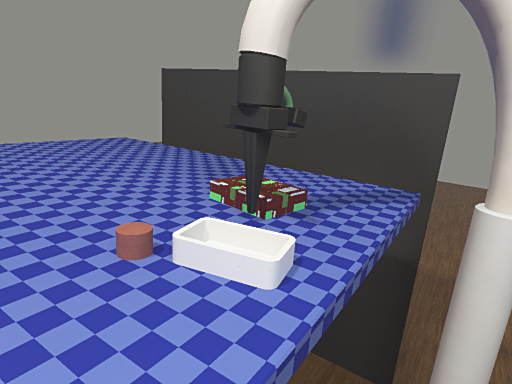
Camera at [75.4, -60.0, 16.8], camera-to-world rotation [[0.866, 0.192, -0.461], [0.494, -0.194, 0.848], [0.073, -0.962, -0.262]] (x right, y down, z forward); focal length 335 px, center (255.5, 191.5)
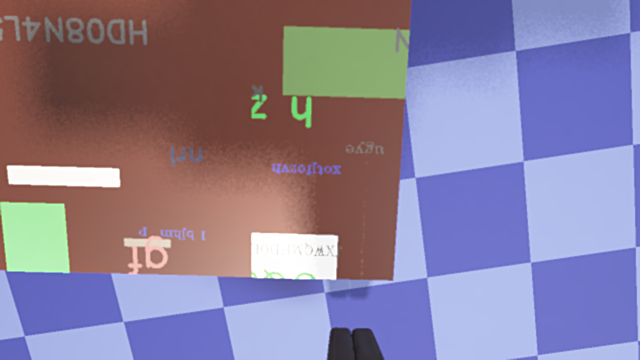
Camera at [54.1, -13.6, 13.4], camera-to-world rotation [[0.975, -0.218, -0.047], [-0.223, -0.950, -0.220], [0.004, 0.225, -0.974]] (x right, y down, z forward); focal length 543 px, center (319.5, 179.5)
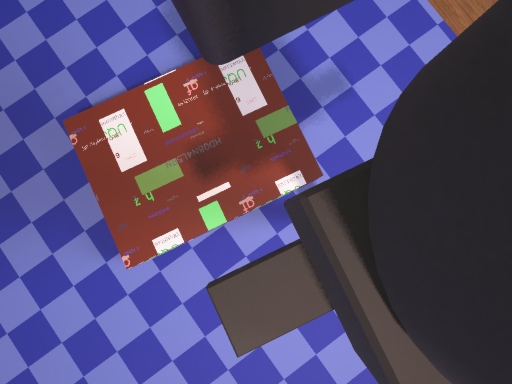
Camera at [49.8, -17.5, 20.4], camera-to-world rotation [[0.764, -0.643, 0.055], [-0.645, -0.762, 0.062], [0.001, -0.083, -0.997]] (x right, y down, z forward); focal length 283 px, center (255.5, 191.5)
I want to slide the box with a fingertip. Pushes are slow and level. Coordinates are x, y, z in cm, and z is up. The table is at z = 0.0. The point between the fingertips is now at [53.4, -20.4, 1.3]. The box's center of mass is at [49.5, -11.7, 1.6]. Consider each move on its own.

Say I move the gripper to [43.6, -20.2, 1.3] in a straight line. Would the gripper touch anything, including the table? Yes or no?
No

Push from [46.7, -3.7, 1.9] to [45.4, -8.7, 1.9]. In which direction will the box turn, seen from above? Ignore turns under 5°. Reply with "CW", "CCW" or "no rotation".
CCW

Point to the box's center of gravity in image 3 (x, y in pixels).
[197, 153]

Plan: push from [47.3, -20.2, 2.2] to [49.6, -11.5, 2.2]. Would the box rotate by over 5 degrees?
No.

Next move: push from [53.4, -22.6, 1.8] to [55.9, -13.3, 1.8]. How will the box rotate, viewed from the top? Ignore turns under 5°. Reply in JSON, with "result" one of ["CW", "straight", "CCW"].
{"result": "CCW"}

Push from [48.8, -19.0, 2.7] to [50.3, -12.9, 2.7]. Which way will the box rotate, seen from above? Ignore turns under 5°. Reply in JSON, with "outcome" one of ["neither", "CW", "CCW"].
{"outcome": "CCW"}

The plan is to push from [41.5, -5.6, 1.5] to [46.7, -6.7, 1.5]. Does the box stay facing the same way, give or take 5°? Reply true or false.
false

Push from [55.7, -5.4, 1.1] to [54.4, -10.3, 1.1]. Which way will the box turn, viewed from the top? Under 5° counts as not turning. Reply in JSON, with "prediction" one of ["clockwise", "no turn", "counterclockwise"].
{"prediction": "clockwise"}

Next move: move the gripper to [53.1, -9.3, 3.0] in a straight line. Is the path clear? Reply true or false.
false

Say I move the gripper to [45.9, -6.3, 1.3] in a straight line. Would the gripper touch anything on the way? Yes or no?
Yes
